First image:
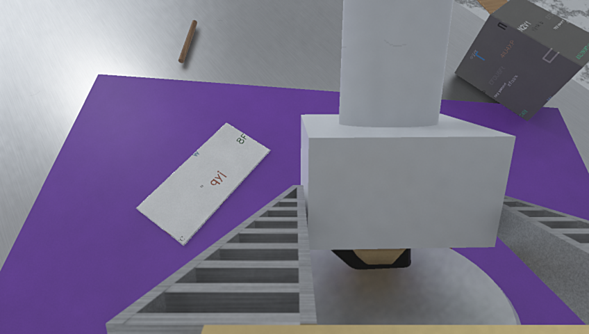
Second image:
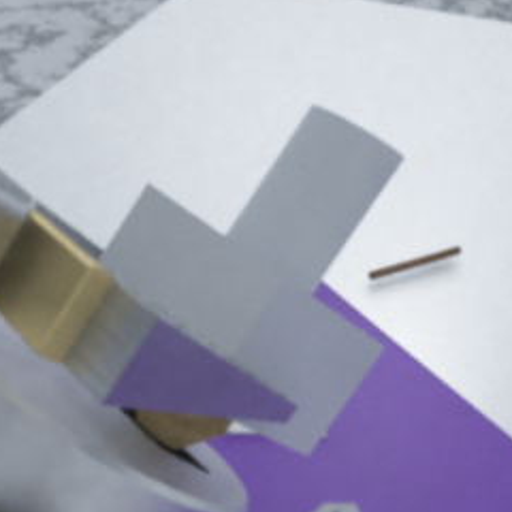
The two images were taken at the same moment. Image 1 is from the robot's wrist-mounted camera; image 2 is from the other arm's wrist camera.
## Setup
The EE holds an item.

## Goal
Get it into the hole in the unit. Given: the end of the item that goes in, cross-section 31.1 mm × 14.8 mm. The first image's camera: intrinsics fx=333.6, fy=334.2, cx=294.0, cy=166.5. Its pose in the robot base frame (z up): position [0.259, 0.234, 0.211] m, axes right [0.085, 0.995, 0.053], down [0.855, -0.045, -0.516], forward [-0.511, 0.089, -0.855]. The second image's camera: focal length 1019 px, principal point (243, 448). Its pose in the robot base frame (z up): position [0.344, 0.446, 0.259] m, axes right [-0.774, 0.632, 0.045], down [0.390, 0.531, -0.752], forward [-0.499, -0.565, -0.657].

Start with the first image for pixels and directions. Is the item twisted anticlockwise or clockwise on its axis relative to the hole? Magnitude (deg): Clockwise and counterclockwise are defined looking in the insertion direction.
clockwise, 3 degrees

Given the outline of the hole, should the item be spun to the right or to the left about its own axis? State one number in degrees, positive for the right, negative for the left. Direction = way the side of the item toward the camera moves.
3

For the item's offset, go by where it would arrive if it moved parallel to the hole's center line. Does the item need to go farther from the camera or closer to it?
Farther from the camera, by 2.0 mm.

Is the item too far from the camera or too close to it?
Too close to the camera, by 2.0 mm.

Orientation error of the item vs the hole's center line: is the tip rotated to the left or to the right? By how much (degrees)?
0 degrees

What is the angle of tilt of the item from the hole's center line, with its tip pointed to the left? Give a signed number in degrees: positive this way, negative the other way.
0

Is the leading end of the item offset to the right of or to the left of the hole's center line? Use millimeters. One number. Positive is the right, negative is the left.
0.9
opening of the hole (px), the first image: (375, 256)
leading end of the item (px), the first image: (377, 258)
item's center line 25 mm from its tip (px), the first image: (382, 199)
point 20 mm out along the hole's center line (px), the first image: (379, 209)
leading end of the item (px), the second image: (153, 431)
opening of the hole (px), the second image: (158, 434)
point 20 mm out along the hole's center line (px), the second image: (199, 372)
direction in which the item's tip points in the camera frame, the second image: [-0.56, 0.81, 0.16]
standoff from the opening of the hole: 0.2 mm
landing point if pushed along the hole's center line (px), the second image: (153, 432)
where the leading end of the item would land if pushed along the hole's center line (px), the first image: (377, 259)

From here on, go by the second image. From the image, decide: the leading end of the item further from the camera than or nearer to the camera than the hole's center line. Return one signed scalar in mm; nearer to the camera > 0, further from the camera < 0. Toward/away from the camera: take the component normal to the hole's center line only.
1.8
